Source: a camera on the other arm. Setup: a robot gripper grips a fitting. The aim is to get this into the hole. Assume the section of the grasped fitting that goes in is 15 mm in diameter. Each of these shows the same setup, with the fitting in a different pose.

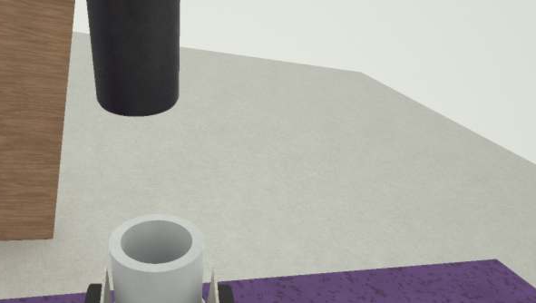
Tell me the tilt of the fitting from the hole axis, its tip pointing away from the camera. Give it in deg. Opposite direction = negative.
+4

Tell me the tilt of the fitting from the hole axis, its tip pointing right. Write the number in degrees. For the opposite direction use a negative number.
-1

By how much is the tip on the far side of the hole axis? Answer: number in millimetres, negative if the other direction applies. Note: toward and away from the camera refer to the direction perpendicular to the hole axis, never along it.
+3.7

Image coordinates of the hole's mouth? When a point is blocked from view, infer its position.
(156, 240)

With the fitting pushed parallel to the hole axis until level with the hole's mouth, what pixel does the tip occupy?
(145, 231)

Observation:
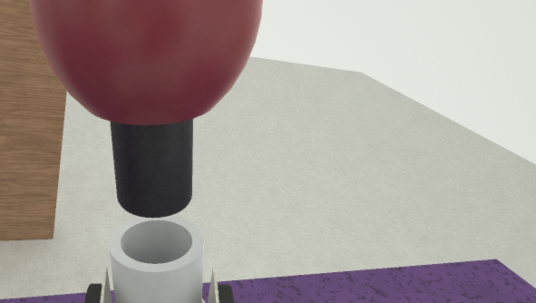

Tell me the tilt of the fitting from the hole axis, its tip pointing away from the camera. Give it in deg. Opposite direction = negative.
0

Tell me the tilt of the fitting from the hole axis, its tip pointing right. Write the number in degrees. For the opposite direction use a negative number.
0

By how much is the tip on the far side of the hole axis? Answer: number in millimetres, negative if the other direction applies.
0.0

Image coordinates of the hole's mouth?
(156, 240)

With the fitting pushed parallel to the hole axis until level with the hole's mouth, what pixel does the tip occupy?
(156, 240)

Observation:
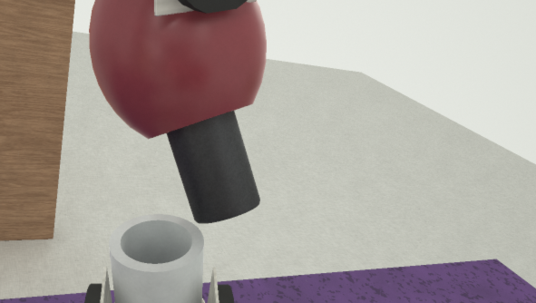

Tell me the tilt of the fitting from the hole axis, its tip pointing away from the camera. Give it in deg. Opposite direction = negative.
-23

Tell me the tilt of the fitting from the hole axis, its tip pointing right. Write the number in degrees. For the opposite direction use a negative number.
+19

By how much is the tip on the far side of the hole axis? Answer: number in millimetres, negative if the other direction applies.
+6.1

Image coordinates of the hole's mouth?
(156, 240)

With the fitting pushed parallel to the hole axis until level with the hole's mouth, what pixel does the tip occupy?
(226, 225)

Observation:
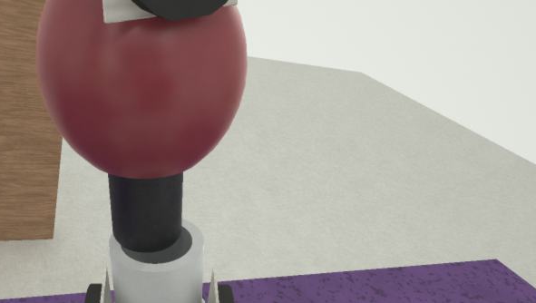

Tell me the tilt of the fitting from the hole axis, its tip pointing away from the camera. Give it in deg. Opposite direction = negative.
+2

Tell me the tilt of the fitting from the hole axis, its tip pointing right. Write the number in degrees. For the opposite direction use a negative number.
-1

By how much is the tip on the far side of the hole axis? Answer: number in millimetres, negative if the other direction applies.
+2.8

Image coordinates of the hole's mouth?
(156, 240)

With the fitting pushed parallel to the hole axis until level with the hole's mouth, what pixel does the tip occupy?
(147, 233)
